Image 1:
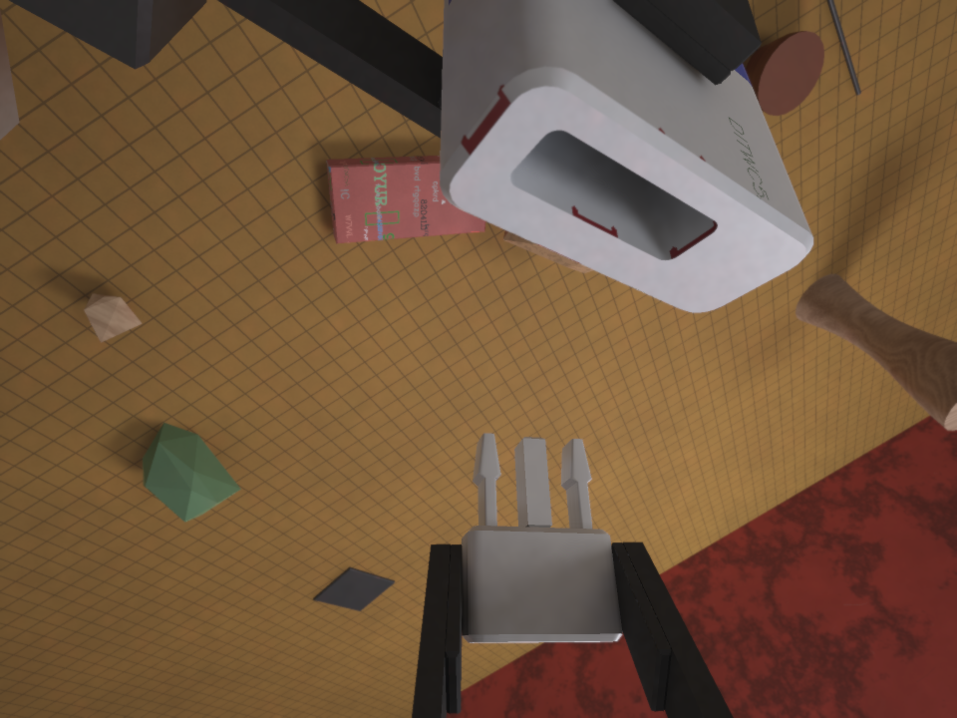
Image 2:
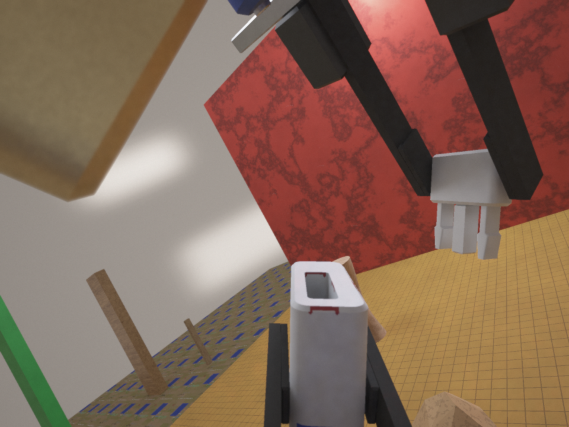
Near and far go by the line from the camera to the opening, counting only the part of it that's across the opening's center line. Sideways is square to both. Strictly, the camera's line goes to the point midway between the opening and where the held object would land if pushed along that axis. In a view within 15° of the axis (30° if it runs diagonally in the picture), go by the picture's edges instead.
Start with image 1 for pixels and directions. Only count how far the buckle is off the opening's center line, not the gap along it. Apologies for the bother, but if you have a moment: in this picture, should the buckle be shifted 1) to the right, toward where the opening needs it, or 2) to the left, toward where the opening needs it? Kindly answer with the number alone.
1
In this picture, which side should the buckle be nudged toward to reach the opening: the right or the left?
It should be nudged toward the right.
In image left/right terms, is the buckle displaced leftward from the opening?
Yes
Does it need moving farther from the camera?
No.
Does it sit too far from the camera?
Yes.
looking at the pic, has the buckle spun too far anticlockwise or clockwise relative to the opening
anticlockwise
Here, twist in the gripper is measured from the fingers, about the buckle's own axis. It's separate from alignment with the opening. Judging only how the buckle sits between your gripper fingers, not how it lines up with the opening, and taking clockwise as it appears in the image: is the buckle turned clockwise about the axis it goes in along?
Yes
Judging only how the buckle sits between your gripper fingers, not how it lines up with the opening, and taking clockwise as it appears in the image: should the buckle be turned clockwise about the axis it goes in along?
No
